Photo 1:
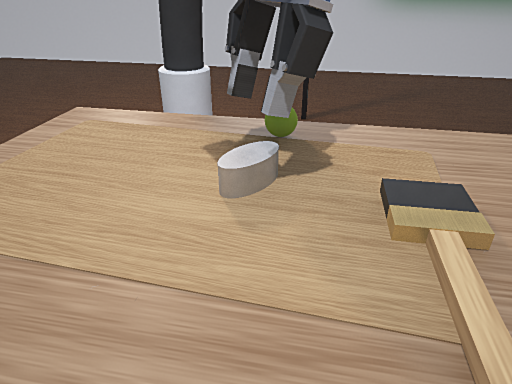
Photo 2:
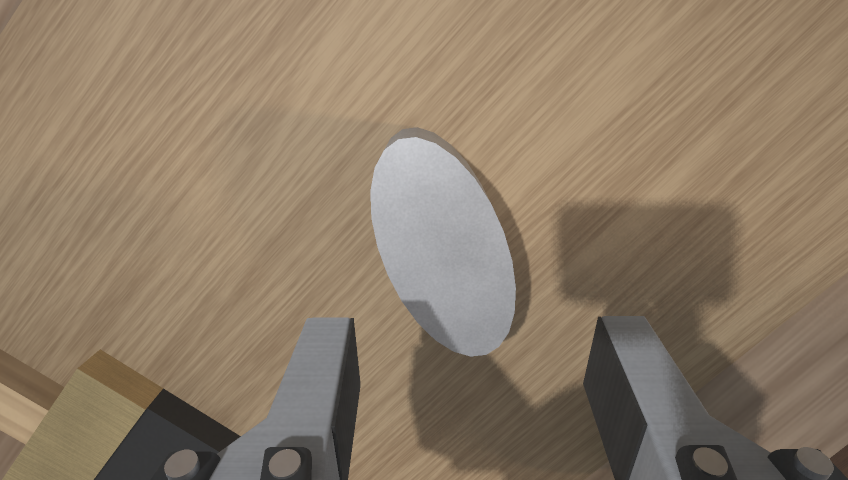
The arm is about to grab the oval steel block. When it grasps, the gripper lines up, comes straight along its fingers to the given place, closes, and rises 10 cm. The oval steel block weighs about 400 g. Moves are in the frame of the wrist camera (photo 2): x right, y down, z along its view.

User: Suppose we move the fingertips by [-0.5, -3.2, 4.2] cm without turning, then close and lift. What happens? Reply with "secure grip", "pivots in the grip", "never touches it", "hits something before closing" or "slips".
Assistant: secure grip

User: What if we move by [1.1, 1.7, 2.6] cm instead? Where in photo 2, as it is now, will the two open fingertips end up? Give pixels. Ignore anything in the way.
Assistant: [413, 395] and [601, 394]

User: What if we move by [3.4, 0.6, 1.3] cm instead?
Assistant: [506, 365] and [714, 364]

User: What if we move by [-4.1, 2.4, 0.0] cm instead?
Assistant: [167, 466] and [400, 465]
